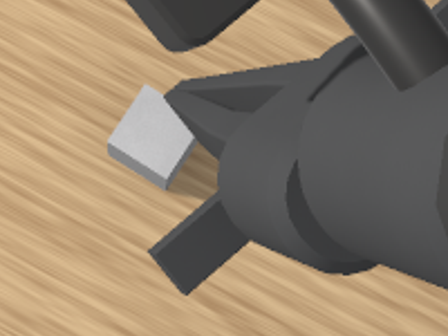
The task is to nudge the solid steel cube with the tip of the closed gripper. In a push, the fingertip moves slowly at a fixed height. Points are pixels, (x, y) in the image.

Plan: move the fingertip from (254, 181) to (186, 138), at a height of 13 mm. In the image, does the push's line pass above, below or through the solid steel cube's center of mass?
Above it

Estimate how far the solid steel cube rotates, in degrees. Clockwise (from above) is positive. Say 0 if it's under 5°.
-21
